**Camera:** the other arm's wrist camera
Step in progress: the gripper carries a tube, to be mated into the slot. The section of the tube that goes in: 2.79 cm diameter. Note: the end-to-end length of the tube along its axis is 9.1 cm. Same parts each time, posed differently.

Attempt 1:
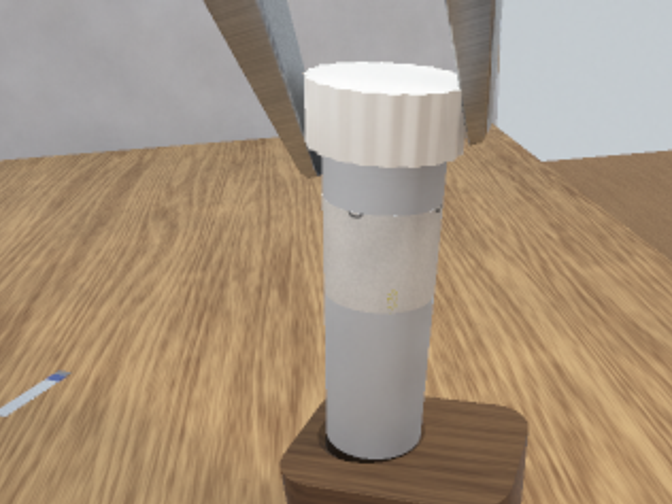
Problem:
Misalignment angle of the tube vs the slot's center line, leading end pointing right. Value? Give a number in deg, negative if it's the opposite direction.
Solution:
-5
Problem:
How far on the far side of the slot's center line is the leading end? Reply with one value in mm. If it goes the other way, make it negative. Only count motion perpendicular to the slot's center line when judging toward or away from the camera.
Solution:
-3
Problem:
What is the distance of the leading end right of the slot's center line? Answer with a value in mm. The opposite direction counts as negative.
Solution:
1
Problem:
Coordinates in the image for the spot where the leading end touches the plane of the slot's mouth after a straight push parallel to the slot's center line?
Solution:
x=373, y=437

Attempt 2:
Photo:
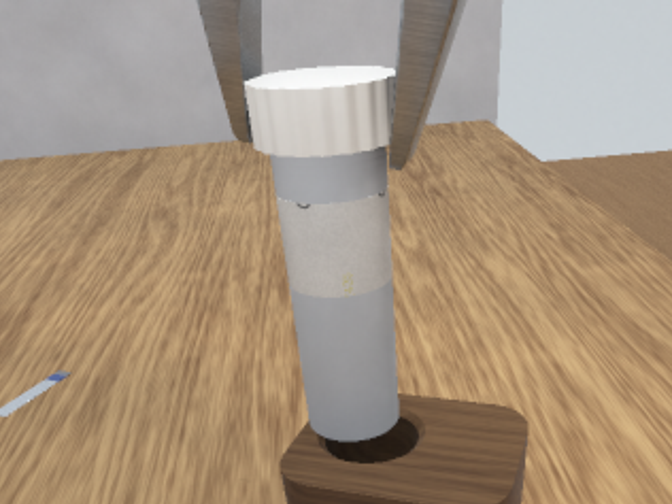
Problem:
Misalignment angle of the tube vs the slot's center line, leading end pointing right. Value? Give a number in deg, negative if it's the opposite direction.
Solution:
0
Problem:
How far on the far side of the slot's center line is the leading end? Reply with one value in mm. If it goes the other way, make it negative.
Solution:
8
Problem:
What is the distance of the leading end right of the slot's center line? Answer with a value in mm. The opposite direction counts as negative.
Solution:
-5
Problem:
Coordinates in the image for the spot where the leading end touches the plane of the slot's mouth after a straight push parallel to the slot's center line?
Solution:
x=354, y=419

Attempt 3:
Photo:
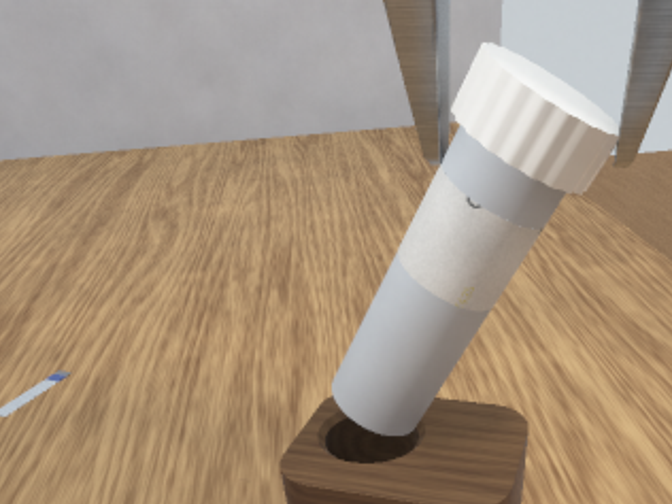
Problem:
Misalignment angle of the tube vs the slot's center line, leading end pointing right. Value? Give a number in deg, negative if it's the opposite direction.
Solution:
-28
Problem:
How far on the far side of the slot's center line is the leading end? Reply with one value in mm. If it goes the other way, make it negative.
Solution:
1
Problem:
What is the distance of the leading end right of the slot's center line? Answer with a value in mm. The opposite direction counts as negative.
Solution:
1
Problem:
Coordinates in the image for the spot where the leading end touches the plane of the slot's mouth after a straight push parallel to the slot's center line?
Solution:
x=375, y=428

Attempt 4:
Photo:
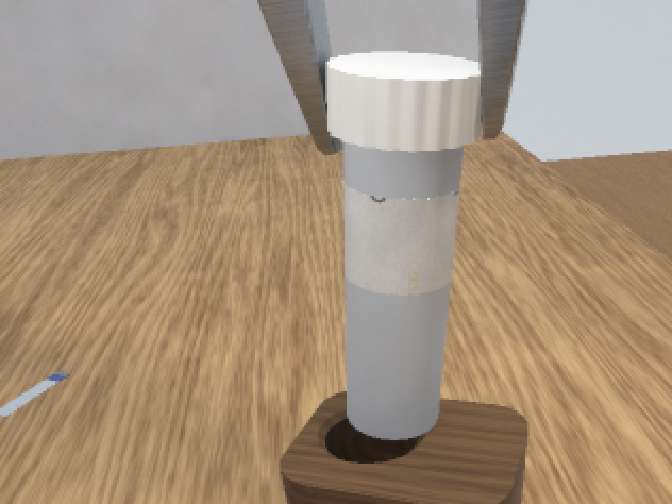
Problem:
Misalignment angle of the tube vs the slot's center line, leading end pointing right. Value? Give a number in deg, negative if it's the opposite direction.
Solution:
-5
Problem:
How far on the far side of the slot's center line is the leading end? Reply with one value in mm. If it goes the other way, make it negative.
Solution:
5
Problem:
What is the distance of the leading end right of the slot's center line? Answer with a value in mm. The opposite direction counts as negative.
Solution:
7
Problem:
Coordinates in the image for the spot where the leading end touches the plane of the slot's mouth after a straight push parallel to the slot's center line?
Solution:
x=392, y=422

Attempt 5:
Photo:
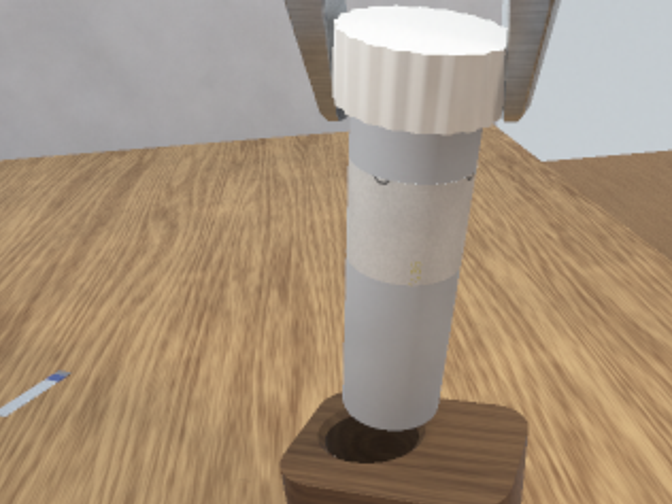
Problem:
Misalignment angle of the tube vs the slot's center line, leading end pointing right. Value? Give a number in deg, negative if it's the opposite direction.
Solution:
-7
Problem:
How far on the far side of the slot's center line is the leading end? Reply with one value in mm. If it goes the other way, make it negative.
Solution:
-1
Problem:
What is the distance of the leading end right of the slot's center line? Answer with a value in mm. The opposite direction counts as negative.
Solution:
6
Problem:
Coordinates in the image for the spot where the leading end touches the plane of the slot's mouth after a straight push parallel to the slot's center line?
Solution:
x=392, y=432

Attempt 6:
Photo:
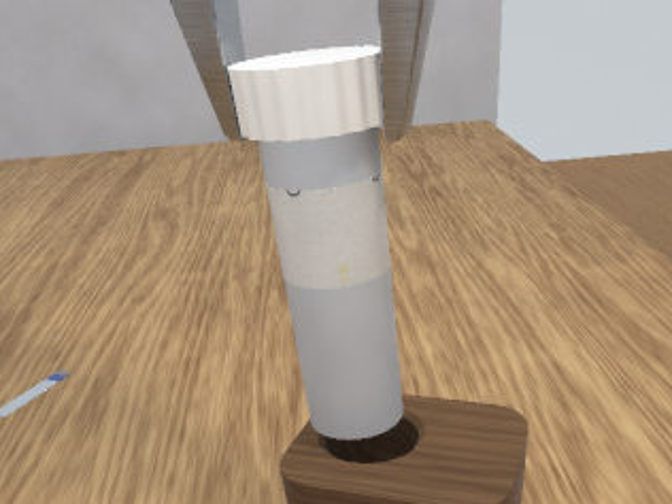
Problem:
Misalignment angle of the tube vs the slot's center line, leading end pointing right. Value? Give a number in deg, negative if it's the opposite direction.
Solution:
2
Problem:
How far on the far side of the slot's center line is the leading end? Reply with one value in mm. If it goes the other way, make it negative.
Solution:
2
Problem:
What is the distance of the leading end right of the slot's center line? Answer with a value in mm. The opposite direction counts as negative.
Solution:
-4
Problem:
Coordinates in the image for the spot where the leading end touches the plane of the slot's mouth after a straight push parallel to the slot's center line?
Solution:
x=358, y=429

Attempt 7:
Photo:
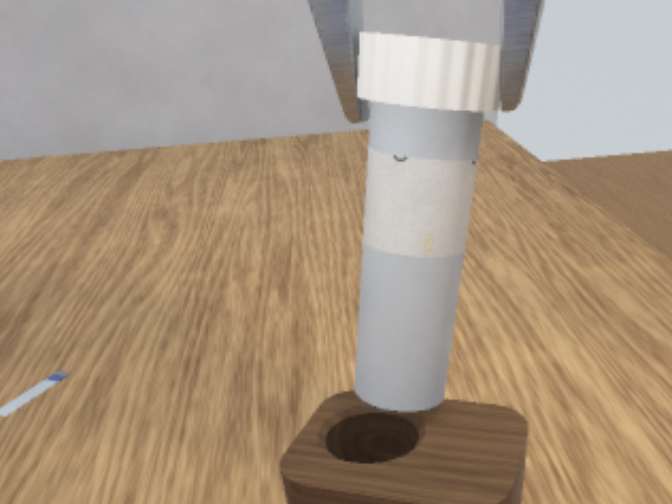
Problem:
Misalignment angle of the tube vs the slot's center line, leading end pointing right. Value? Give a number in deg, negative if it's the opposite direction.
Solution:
-8
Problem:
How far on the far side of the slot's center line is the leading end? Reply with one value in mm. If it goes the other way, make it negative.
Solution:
11
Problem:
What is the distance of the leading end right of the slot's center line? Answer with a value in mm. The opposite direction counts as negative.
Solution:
9
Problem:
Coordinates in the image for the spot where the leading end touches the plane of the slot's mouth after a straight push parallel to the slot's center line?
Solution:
x=399, y=410

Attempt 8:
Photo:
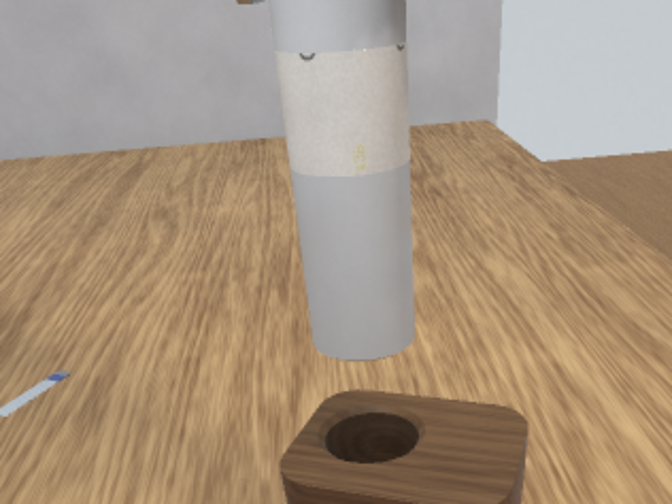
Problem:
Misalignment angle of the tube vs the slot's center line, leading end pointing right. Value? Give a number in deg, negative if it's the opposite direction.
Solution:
0
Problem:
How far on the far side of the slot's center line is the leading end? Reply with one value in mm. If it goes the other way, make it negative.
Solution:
0
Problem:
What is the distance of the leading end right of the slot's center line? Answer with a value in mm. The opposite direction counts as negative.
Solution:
0
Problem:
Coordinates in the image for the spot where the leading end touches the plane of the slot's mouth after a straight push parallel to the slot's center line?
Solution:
x=371, y=431
